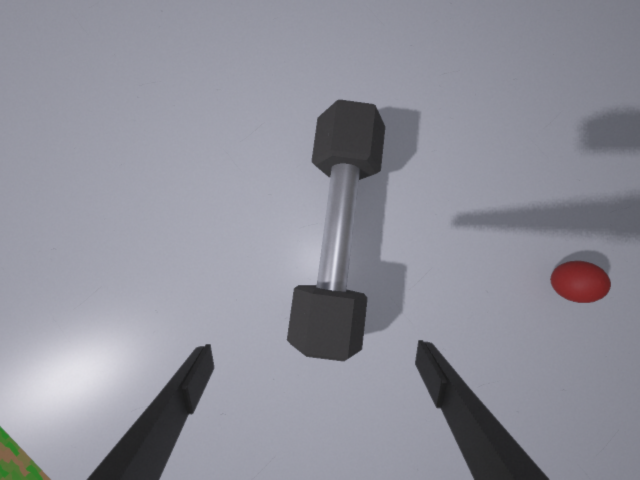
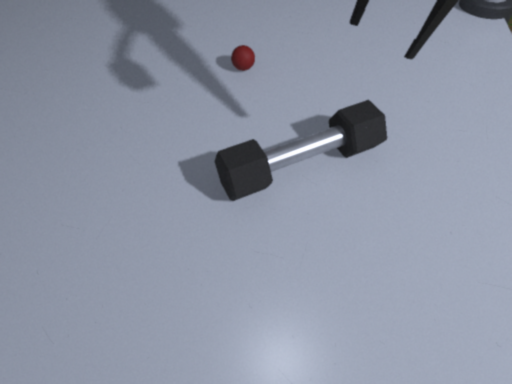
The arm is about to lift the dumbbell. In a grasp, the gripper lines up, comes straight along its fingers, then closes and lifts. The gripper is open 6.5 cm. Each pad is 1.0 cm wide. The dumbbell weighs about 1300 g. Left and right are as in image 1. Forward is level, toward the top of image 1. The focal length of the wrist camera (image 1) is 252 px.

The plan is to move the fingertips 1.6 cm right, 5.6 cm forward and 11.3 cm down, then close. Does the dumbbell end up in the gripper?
No.

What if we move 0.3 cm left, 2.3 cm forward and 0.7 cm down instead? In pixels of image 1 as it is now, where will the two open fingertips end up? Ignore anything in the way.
(215, 280) and (398, 277)

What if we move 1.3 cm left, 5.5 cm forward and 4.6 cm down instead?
(228, 216) and (352, 215)

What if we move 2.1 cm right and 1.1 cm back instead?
(279, 390) and (483, 385)

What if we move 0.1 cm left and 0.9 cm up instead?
(196, 366) and (424, 361)

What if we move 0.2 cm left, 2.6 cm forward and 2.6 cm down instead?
(235, 271) and (385, 269)

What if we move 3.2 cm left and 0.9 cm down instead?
(132, 347) and (317, 343)

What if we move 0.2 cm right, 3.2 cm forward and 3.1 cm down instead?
(248, 257) and (391, 255)

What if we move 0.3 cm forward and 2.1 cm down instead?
(234, 330) and (394, 328)
